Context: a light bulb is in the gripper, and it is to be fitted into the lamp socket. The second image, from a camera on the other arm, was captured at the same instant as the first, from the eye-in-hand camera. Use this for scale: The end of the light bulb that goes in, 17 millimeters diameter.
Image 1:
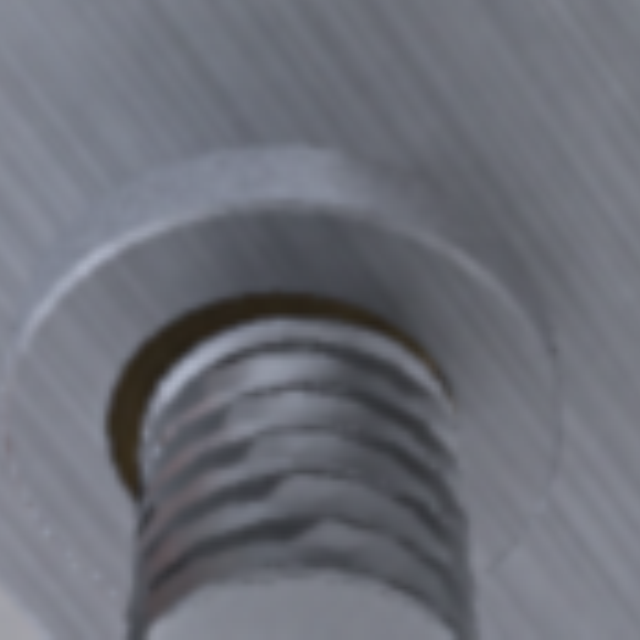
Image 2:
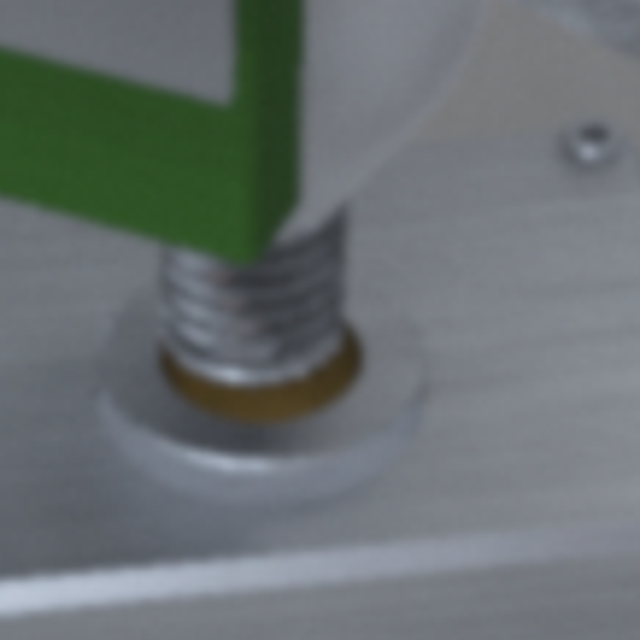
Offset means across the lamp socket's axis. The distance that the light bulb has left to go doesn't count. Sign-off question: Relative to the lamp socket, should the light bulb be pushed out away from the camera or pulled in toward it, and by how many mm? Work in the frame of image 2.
In toward the camera, 2 mm

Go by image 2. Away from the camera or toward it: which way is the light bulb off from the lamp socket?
away

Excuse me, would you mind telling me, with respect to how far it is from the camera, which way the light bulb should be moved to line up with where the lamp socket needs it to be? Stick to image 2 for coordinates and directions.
Nearer the camera

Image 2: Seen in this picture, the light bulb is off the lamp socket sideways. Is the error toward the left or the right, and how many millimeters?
Toward the left, 1 mm

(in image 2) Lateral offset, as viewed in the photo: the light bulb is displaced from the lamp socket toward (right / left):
Left
